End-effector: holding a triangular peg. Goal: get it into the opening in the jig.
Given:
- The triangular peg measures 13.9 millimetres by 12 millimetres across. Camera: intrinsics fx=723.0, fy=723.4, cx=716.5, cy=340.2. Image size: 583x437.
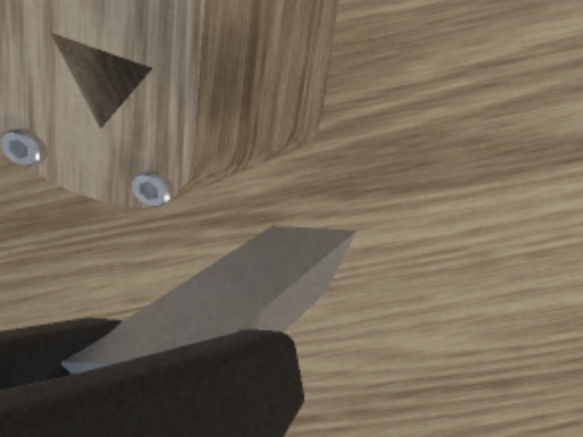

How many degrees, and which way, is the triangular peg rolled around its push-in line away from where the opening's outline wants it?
16° counterclockwise.
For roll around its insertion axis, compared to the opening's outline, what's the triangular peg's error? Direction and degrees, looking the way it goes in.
Counterclockwise 16°
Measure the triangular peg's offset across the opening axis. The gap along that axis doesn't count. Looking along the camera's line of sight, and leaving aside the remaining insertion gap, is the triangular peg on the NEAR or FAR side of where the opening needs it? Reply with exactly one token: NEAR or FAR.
NEAR
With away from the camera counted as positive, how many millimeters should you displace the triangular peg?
18.9 mm
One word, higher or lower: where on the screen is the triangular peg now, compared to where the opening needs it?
lower
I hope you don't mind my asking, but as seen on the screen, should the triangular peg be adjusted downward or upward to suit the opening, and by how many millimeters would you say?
Upward, 35.8 mm
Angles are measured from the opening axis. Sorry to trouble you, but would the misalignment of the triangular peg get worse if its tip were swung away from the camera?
Yes
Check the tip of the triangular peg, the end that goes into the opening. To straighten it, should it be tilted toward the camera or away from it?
Toward the camera
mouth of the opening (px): (101, 77)
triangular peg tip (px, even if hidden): (320, 248)
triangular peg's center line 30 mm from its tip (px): (229, 321)
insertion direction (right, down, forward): [-0.03, -0.43, 0.90]
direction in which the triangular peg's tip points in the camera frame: [-0.07, -0.45, 0.89]
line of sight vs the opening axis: 37°
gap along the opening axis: 2.4 mm
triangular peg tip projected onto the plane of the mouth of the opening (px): (326, 244)
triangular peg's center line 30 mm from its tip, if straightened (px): (219, 318)
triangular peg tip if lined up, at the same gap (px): (90, 79)
